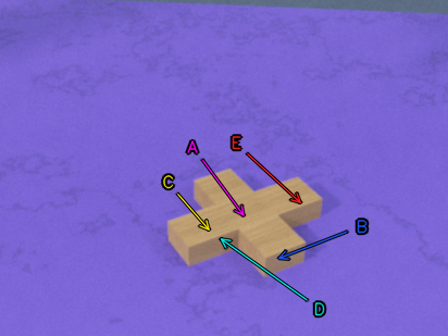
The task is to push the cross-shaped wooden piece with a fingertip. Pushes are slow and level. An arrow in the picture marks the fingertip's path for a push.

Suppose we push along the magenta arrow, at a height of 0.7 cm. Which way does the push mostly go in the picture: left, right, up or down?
down

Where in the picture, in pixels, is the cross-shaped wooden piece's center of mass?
(246, 219)

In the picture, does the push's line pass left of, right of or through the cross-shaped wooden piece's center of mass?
Through it

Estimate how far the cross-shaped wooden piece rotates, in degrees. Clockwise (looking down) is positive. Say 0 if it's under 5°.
0
